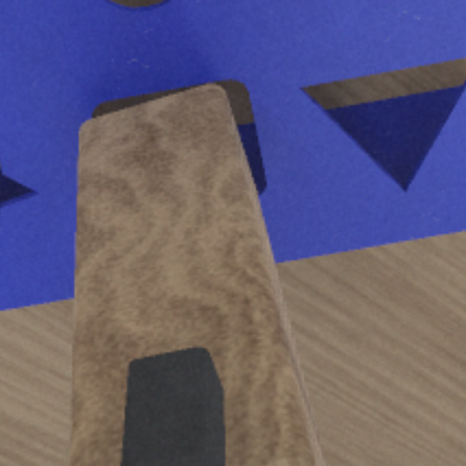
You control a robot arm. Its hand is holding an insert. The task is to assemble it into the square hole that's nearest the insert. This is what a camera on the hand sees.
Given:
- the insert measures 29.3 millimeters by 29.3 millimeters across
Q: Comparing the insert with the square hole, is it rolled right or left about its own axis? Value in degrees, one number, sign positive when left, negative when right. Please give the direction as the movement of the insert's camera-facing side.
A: 5
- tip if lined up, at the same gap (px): (182, 170)
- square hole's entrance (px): (181, 151)
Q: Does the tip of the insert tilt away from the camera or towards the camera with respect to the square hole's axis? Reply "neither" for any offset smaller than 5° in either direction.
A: away
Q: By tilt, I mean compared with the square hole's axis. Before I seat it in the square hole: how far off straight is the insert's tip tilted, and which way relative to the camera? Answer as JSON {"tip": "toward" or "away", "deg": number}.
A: {"tip": "away", "deg": 9}
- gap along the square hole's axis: 5.7 mm
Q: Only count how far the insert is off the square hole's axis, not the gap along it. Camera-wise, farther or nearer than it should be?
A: Nearer
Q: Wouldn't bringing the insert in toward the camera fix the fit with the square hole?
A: No
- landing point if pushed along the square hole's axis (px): (169, 146)
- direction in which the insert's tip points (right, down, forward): [-0.09, -0.34, 0.94]
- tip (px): (169, 165)
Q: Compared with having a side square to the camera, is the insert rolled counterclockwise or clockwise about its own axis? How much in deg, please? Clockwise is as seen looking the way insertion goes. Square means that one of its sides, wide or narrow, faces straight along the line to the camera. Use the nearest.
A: counterclockwise, 10°
